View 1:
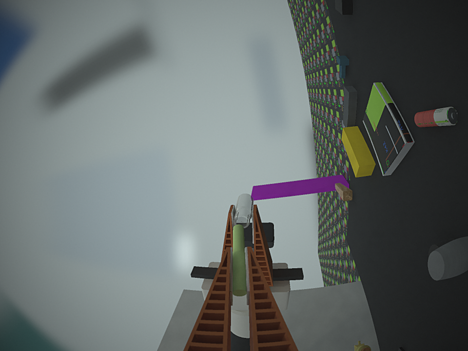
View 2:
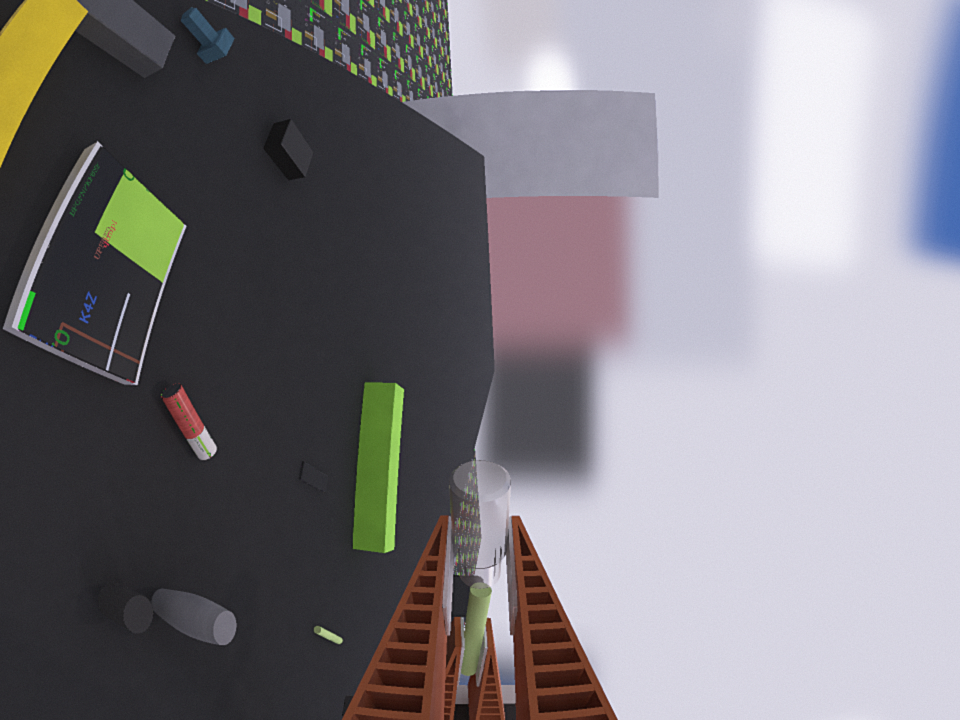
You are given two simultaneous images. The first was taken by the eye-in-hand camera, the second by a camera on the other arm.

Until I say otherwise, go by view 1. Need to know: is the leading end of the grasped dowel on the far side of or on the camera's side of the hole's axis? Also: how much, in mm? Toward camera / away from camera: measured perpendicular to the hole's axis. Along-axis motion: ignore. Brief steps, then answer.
Tip at (238, 228), hole at (241, 222)
Gap along the axis ≈ 19.0 mm
Pushed straight in, it lands at (240, 216)
Its miss has a component of 5.3 px towards the camera
Scale that way ≈ 1.02 px/mm
Offset = 5.3 / 1.02 = 5.2 mm
Answer: 5.2 mm to the camera's side
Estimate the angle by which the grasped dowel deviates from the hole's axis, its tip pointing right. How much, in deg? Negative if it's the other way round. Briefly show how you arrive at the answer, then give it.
Tip at (238, 228)
50 mm back along its center line: (239, 283)
If it were straight, that would be at (229, 274)
The difference has a component of 12.2 px right
At about 1.74 px/mm, that's 12.2 / 1.74 = 7.0 mm
Its back end leans asin(7.0 / 50) = 8° that way, so its tip points left
Answer: -8
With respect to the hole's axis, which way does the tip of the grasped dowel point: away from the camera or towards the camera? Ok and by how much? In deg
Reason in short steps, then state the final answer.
If it were straight, the grasped dowel would be seen about 33° from end-on
It's seen about 42° from end-on
Its back end leans 42 - 33 = 9° away from the camera, so its tip points towards the camera
Answer: 9 deg towards
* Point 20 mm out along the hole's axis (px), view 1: (239, 235)
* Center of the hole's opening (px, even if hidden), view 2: (479, 572)
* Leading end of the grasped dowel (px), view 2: (481, 589)
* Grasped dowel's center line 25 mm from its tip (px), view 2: (474, 629)
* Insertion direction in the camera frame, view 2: [0.00, -0.89, -0.45]
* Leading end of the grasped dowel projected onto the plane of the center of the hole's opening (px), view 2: (481, 560)
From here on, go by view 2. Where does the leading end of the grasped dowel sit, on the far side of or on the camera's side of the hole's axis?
Far side
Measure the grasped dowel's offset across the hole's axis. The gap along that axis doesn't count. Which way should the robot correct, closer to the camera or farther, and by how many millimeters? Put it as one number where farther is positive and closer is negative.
-5.4 mm
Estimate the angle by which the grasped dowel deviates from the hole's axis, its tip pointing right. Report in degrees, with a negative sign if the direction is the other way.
6
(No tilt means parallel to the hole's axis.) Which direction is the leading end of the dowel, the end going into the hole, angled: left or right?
right
